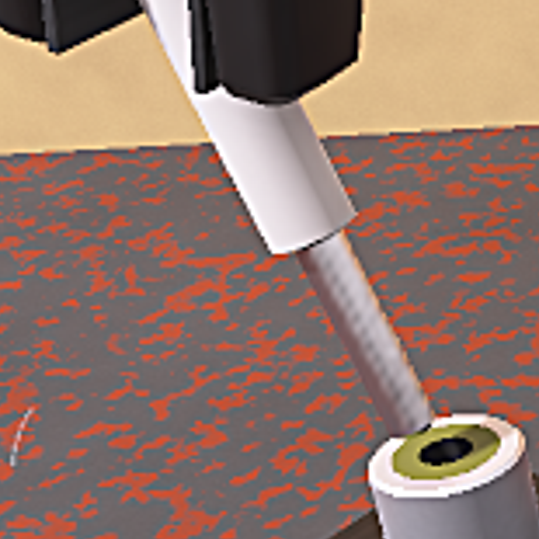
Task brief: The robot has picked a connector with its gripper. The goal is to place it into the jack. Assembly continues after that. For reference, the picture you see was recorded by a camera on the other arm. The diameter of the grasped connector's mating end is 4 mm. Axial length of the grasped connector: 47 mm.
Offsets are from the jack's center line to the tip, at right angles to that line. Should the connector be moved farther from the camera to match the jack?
Yes

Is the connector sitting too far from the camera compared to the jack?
No

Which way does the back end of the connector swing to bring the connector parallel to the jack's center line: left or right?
Right

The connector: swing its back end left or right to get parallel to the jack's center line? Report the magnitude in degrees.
Right, 12.8°

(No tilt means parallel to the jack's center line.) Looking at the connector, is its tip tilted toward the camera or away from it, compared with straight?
toward

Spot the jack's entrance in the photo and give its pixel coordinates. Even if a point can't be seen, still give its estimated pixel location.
[445, 451]

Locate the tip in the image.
[416, 431]

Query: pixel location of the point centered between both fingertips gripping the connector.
[171, 50]

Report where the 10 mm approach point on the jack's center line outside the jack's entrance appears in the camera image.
[419, 342]

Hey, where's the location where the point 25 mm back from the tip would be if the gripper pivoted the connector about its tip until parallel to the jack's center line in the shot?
[345, 138]

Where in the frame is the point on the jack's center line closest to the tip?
[438, 420]

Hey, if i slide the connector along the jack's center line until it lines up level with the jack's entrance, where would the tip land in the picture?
[423, 462]

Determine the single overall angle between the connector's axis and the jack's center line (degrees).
15.3°
